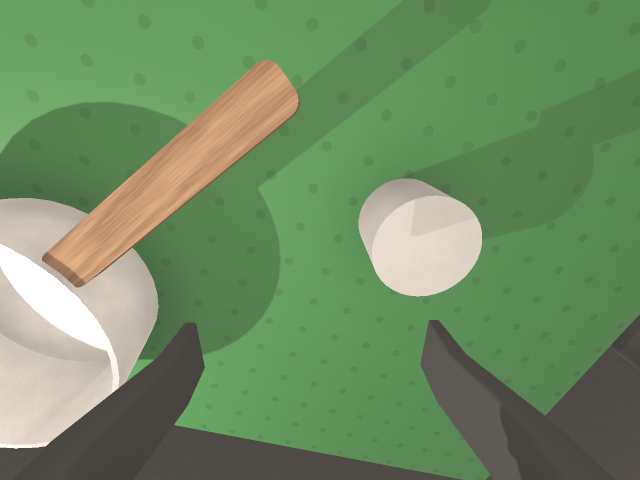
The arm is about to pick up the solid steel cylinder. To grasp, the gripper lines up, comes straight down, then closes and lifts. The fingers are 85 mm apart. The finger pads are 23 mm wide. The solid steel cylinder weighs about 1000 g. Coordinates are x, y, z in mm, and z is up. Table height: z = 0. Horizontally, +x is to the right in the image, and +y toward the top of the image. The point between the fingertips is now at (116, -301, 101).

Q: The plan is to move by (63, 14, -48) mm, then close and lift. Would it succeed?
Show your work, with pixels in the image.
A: Open fingertips: (353, 255) and (514, 255)
Their height above the table: 54 mm
Way in: clear.
Between the pads: nothing. They close 6 mm short of it.
Answer: No.

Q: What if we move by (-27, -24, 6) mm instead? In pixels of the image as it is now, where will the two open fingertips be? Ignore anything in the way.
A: (134, 407) and (352, 403)

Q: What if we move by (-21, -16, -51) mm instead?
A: (200, 302) and (351, 300)

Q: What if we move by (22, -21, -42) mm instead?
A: (275, 319) and (429, 317)

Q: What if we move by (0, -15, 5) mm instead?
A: (202, 385) and (423, 382)
